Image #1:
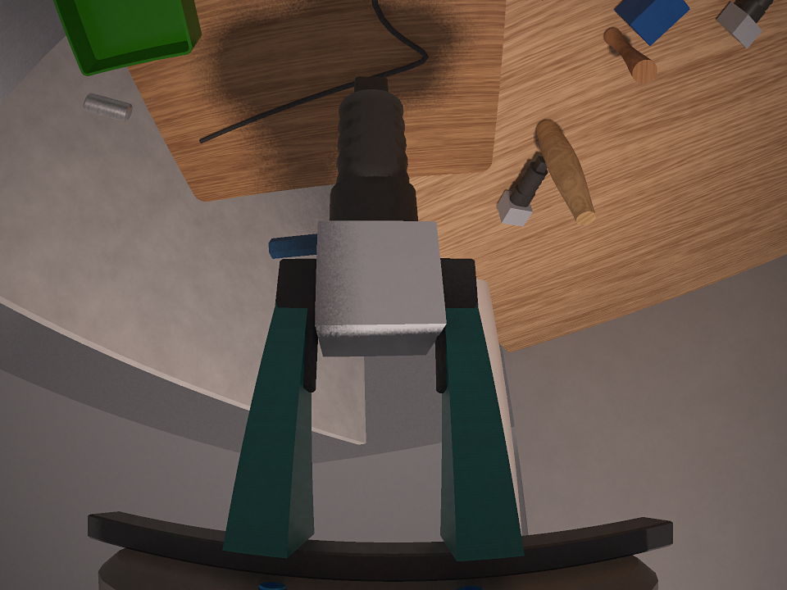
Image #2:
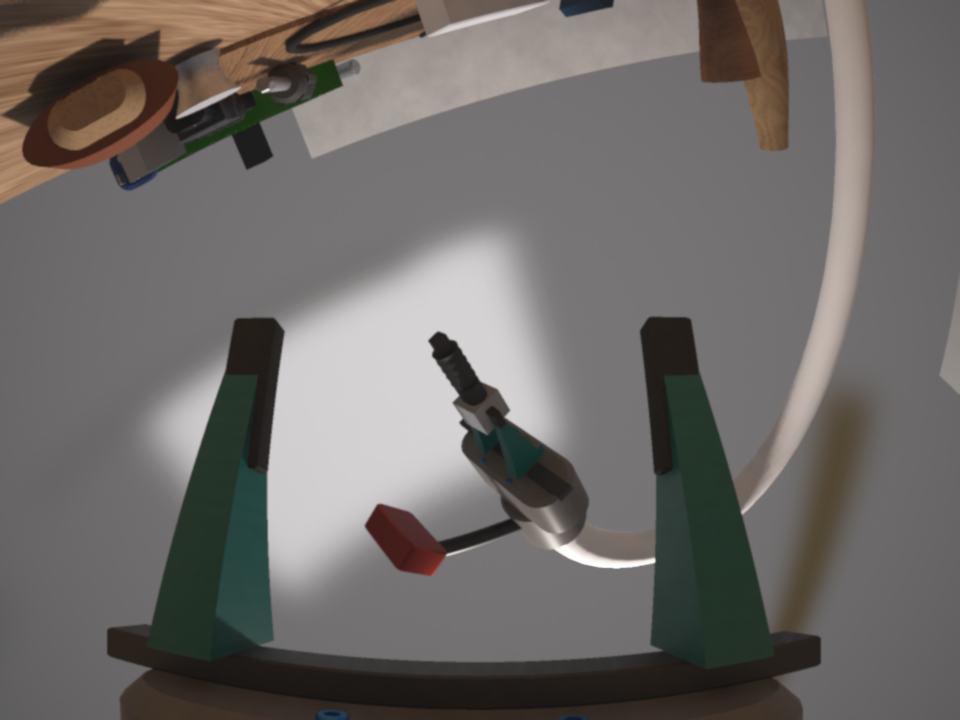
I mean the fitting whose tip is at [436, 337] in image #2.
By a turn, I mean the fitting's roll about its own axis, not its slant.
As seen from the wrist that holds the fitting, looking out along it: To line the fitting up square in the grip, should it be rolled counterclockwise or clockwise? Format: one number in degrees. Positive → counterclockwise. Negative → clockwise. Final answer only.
5
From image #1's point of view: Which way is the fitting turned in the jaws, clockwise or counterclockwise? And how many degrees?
Clockwise, 5 degrees
